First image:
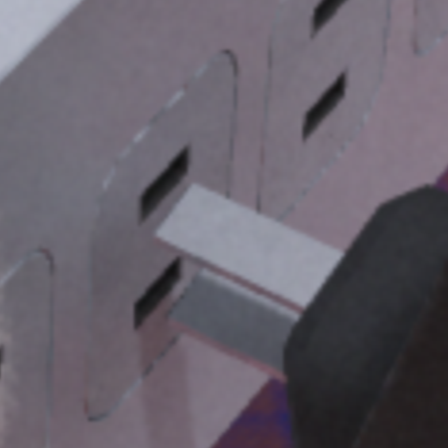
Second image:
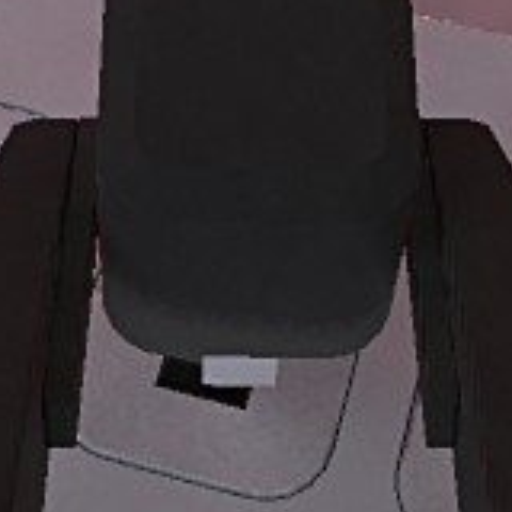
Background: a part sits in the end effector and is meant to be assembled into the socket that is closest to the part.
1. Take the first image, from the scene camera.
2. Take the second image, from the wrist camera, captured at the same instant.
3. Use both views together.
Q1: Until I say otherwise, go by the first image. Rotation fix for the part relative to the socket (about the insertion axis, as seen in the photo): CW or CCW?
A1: CW

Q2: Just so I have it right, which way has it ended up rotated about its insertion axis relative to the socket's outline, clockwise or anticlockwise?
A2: Anticlockwise

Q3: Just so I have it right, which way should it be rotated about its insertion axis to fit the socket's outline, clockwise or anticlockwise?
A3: Clockwise

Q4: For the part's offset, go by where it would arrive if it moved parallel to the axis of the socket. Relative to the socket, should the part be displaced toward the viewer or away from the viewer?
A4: Away from the viewer

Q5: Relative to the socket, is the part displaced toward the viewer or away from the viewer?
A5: Toward the viewer

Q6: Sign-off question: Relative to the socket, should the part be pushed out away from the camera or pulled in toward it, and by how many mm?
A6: Out away from the camera, 1.3 mm

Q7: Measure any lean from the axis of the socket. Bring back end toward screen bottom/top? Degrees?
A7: Toward screen top, 2°

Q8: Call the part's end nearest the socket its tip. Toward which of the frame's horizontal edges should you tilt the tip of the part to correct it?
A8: Toward the bottom edge

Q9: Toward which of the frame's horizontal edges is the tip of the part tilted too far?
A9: Toward the top edge

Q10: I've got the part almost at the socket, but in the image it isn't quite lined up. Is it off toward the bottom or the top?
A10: bottom

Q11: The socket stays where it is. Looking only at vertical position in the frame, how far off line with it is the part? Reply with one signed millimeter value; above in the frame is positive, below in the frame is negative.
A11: -0.7 mm

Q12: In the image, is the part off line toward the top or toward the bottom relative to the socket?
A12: Toward the bottom
